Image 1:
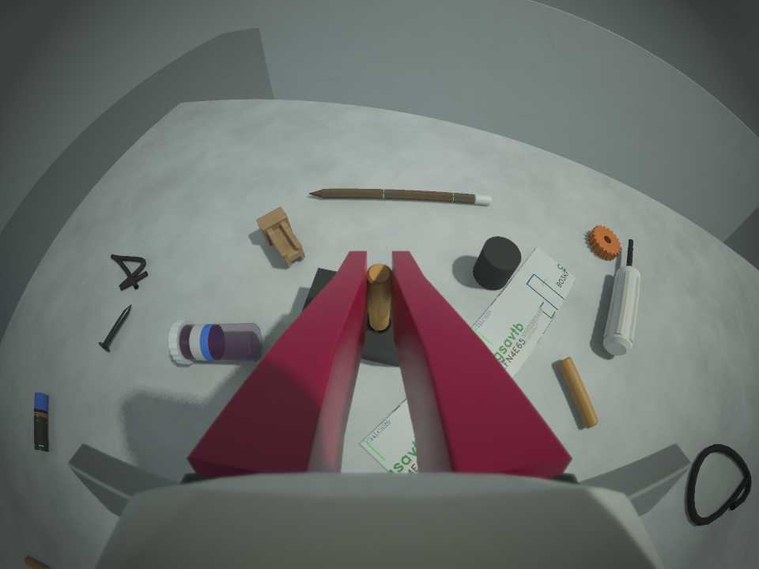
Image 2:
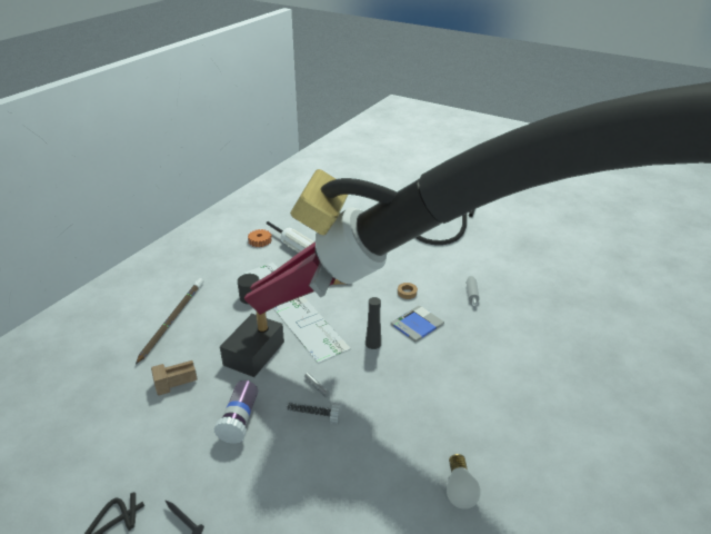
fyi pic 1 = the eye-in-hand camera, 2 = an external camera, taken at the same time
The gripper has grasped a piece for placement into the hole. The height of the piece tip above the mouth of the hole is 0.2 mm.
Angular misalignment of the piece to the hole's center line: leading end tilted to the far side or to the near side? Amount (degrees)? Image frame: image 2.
0°

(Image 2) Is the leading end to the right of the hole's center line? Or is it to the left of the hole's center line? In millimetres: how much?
left, 0.1 mm
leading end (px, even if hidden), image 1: x=379, y=322
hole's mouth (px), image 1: x=379, y=322
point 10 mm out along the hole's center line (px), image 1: x=379, y=314
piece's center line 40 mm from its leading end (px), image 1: x=379, y=282
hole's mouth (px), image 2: x=263, y=328
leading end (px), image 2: x=262, y=328
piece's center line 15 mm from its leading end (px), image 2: x=261, y=317
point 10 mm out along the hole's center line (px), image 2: x=262, y=321
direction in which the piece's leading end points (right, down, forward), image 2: [0.00, 0.81, 0.58]
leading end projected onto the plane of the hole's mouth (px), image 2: x=262, y=328
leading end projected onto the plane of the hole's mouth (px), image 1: x=379, y=322

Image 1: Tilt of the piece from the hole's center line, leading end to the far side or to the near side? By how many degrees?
0°
